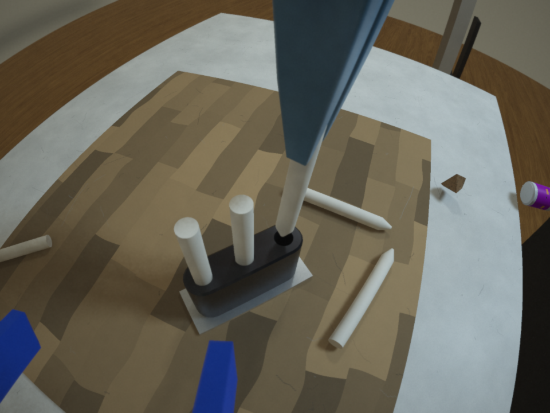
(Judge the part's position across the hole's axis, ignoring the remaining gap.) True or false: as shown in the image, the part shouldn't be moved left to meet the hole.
True
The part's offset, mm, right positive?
-0.9 mm
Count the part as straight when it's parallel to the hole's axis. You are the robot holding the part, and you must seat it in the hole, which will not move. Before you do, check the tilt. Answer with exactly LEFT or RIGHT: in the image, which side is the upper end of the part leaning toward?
RIGHT
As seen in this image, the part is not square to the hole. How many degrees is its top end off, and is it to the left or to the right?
4 degrees, to the right
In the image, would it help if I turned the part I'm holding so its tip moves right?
Yes
